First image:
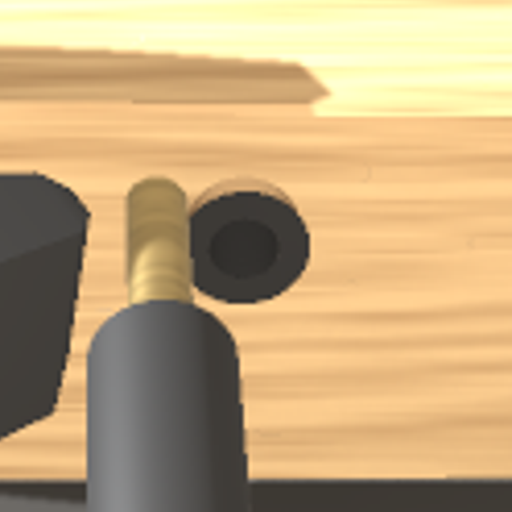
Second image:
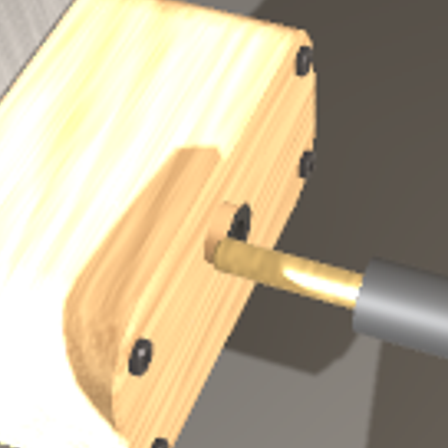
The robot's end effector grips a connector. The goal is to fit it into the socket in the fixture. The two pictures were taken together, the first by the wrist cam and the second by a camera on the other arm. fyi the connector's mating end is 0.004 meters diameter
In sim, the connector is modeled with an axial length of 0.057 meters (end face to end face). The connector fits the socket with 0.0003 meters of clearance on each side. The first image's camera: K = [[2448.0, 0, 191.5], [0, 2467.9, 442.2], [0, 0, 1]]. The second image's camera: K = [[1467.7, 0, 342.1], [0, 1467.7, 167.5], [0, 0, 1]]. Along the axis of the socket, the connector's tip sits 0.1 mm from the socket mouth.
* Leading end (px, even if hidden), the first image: [156, 198]
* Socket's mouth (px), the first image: [244, 248]
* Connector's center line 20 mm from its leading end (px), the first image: [163, 383]
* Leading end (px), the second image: [217, 252]
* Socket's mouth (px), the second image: [237, 238]
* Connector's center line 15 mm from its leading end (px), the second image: [340, 287]
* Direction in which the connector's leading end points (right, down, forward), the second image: [-0.94, -0.24, 0.23]
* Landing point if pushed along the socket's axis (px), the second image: [215, 252]
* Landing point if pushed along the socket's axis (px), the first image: [156, 197]
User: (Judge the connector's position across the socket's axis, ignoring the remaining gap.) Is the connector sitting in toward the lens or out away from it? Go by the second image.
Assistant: in
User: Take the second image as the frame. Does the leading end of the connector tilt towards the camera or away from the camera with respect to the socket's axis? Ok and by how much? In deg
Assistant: 0°
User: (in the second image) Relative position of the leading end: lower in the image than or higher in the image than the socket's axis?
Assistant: Lower
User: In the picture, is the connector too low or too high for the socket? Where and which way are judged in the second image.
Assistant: It's too low in the picture.
